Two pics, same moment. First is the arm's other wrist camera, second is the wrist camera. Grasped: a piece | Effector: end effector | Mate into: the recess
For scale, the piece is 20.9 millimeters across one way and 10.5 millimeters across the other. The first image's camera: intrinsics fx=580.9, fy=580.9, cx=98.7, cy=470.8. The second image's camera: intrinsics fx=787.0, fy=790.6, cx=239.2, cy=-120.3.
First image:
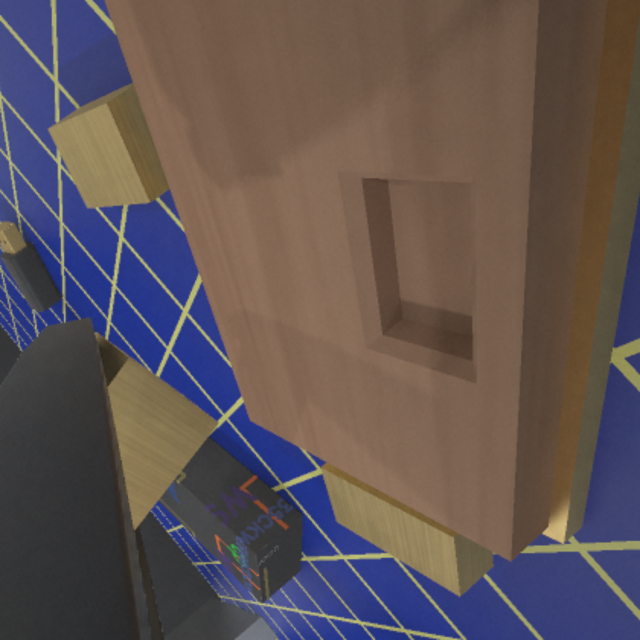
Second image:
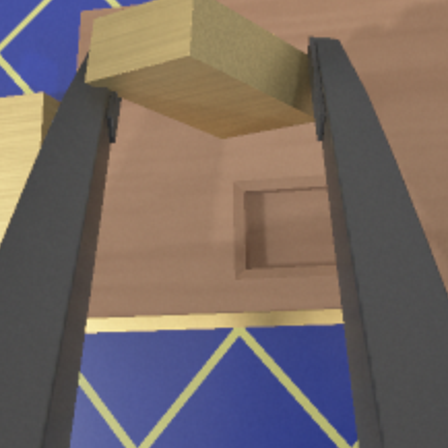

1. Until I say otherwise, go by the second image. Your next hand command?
Swing the piece's back end 24.3 deg right and 4.8 deg down in the image, pivoting on its tip. Move the piece 17 mm down in the image. Then push it straight in.

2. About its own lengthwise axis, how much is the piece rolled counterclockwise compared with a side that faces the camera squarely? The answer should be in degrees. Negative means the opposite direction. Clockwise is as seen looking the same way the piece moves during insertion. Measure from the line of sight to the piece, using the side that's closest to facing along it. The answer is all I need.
30.1
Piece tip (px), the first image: [159, 378]
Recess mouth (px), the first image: [408, 279]
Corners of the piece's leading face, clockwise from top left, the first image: [96, 331], [183, 394], [219, 422], [129, 357]
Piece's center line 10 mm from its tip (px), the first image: [119, 431]
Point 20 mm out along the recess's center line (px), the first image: [298, 367]
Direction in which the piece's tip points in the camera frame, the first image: [0.59, -0.78, -0.20]
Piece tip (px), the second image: [269, 100]
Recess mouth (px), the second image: [303, 225]
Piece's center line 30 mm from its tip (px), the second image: [158, 45]
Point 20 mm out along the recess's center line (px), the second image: [287, 213]
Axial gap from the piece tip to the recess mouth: 31 mm
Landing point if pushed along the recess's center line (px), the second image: [296, 136]
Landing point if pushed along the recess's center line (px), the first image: [311, 262]

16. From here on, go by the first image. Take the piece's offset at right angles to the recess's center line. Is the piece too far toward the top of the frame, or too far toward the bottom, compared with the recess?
Too far toward the top

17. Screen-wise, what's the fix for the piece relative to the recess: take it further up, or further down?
Take it further down on the screen.
